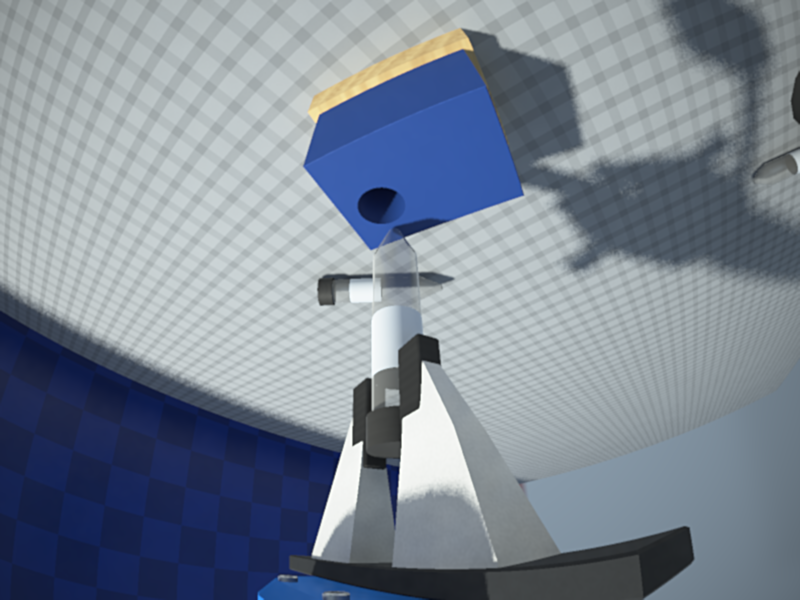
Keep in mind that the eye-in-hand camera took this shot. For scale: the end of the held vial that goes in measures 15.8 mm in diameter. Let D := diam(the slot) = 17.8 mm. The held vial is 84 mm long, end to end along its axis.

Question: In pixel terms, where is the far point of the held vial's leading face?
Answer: (394, 235)

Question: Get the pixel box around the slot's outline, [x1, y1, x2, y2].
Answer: [357, 187, 405, 224]

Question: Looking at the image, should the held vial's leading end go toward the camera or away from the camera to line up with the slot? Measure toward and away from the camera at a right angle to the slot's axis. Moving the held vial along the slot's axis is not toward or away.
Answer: toward

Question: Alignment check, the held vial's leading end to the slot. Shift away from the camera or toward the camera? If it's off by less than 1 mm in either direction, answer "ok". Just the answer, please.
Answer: toward

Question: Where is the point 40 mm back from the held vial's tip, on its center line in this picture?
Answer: (397, 316)

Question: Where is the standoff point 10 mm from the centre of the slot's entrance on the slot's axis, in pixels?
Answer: (381, 224)

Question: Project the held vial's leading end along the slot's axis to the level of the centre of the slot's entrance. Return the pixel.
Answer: (394, 229)

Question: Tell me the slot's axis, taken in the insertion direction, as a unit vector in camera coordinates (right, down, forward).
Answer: [-0.03, -0.80, 0.60]

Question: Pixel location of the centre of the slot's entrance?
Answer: (381, 206)

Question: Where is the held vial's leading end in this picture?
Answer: (394, 231)

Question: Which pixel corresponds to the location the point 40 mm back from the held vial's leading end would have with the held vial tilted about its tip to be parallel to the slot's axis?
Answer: (397, 317)

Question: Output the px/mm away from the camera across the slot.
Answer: 2.1

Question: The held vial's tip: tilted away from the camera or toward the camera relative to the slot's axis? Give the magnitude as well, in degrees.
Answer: away, 0.1 deg
